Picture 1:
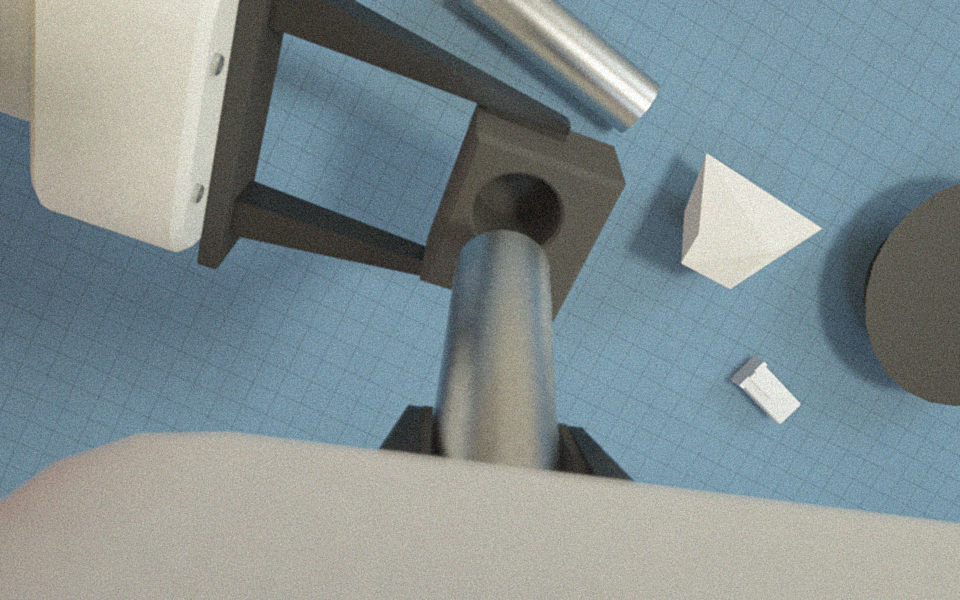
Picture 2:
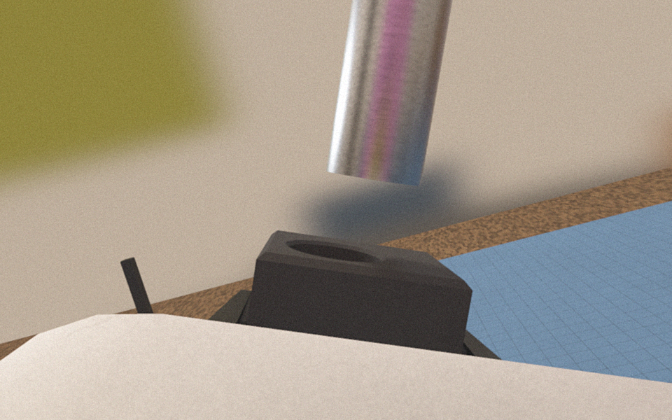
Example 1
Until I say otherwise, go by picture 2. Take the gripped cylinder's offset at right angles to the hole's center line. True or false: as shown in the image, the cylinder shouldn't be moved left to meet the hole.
False

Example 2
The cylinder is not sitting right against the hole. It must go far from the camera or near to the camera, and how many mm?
Far from the camera, by 1 mm.
